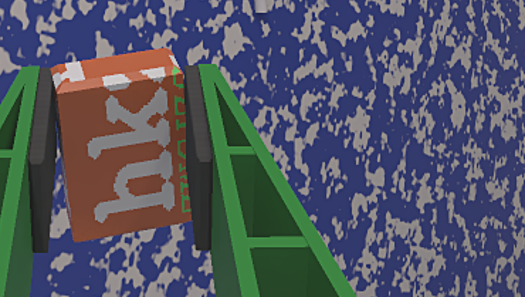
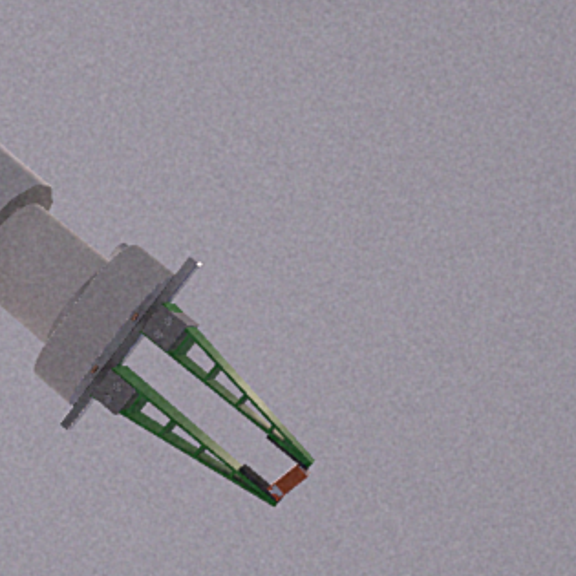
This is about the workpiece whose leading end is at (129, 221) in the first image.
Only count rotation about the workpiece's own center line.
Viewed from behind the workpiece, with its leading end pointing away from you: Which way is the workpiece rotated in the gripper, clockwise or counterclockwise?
counterclockwise

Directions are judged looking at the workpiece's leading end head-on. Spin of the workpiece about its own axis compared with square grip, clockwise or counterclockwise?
clockwise

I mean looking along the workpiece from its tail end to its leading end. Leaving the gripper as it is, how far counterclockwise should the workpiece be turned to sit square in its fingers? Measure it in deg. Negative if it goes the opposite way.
-10.1

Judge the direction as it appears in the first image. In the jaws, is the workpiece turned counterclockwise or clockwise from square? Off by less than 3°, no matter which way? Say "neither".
counterclockwise
